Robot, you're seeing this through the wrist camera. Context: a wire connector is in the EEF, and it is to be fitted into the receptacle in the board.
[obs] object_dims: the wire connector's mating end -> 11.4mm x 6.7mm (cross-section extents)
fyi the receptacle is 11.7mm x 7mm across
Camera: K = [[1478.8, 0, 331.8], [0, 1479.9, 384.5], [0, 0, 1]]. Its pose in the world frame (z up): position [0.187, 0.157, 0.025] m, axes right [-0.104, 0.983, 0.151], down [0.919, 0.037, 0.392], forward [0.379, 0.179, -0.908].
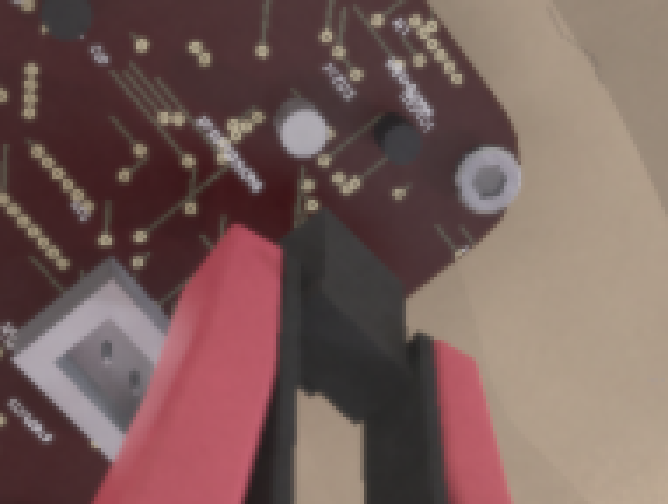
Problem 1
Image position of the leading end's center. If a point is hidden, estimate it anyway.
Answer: (337, 263)
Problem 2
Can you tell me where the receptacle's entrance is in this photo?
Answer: (122, 382)
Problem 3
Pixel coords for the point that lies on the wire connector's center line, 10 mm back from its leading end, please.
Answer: (338, 325)
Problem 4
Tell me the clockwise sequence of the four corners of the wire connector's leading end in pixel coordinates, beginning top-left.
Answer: (270, 244), (325, 203), (403, 282), (349, 320)
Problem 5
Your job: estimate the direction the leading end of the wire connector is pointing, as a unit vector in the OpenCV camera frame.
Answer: [0.00, -0.61, 0.79]
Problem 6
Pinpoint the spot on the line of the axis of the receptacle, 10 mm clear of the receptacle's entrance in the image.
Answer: (124, 425)
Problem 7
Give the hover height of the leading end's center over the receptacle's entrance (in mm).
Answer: 1.5 mm
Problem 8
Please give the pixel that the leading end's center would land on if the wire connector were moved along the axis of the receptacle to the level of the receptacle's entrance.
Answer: (335, 258)
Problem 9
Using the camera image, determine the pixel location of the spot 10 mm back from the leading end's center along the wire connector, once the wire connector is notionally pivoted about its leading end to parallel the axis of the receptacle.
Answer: (355, 299)
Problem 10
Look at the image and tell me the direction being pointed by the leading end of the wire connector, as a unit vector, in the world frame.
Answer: [-0.26, 0.12, -0.96]
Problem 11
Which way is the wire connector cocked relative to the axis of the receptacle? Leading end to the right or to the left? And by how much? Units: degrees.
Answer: right, 11°
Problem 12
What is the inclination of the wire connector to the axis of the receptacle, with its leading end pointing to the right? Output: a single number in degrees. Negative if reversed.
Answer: 11
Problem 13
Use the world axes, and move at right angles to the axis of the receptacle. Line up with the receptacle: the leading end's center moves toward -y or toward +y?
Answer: -y
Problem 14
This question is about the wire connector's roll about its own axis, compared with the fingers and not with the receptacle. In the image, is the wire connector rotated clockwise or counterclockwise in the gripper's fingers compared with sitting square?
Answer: clockwise
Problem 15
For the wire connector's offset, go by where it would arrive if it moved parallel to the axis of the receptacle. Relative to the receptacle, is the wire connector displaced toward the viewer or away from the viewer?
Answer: Toward the viewer
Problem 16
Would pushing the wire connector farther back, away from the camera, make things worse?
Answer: No
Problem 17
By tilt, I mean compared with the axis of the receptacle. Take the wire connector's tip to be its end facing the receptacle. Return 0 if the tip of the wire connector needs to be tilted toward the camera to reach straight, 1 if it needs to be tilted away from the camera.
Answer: 1
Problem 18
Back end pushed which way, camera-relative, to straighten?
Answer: Toward the camera.
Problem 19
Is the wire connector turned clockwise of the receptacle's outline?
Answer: No.
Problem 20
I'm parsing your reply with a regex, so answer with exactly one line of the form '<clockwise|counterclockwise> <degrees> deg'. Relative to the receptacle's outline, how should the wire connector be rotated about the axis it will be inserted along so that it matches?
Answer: clockwise 4 deg
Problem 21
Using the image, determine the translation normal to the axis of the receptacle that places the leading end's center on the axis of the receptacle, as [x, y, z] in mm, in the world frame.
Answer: [13.5, -19.4, 0.0]
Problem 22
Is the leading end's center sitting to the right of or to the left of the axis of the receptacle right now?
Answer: right
